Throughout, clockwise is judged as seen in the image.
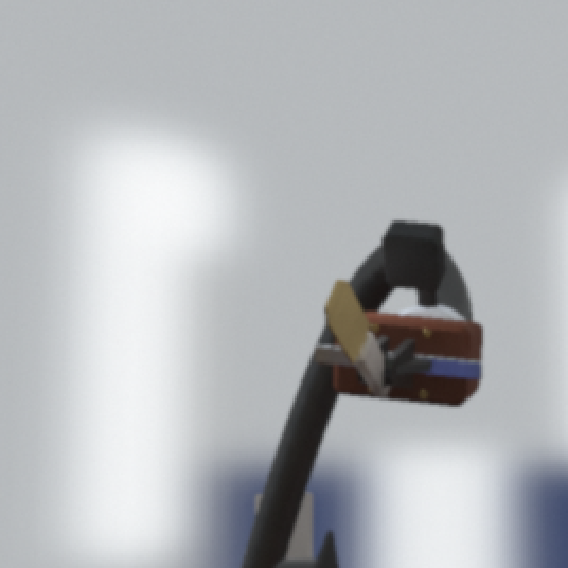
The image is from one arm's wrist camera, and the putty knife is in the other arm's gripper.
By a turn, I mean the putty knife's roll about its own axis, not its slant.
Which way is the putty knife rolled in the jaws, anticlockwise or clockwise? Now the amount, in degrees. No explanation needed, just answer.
clockwise, 10°

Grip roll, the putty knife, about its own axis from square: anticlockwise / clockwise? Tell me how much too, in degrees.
clockwise, 10°
